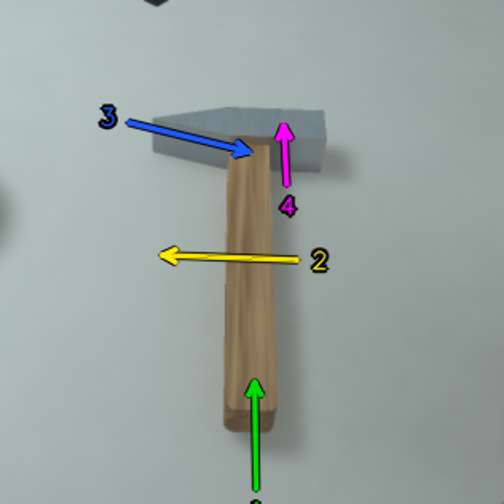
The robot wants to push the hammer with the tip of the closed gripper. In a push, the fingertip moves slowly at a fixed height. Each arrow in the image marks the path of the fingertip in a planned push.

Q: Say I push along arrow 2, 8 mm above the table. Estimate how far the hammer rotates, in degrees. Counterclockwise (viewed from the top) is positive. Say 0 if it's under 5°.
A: -35
